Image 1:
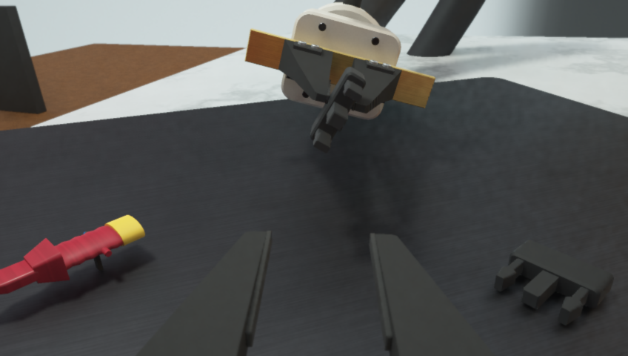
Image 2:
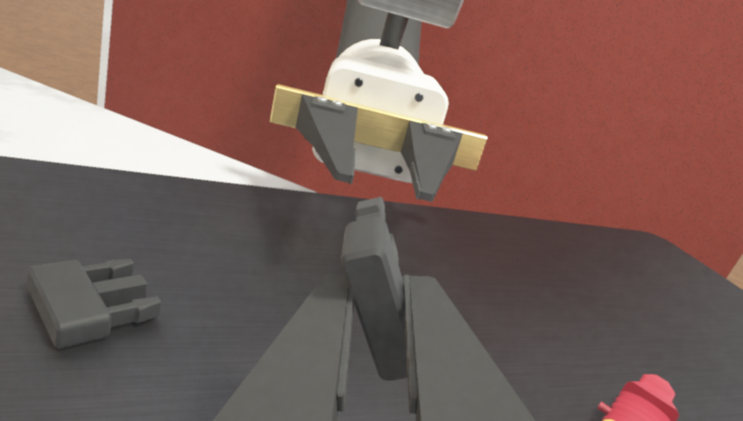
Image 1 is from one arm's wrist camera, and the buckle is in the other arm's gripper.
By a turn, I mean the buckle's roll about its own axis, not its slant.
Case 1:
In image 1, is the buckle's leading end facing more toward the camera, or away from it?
Toward
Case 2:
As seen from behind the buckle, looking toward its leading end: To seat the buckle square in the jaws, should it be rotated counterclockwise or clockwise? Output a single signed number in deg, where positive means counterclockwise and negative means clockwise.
-16
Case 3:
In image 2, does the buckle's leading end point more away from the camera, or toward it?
Away
